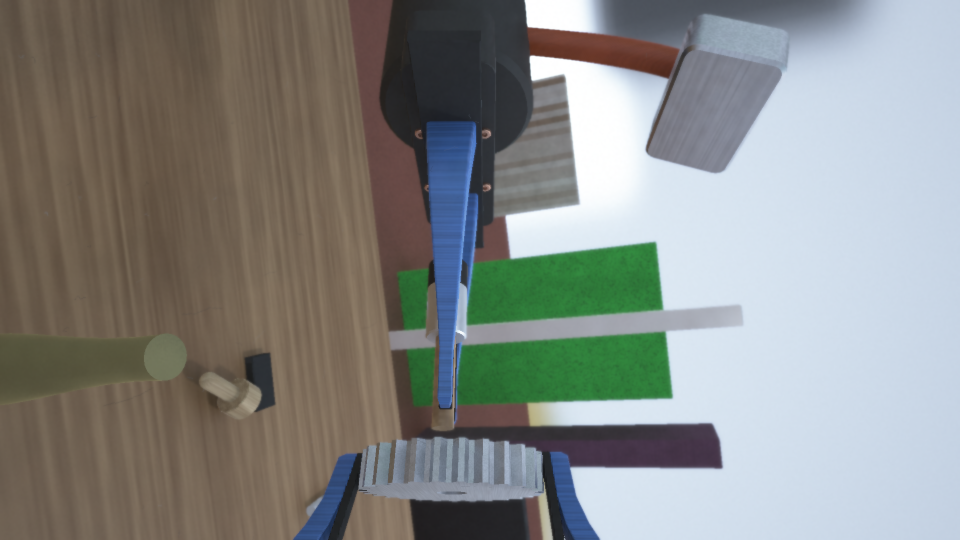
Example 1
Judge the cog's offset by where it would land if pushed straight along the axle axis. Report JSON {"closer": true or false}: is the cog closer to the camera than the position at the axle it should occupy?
{"closer": true}

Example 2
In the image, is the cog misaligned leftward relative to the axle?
No
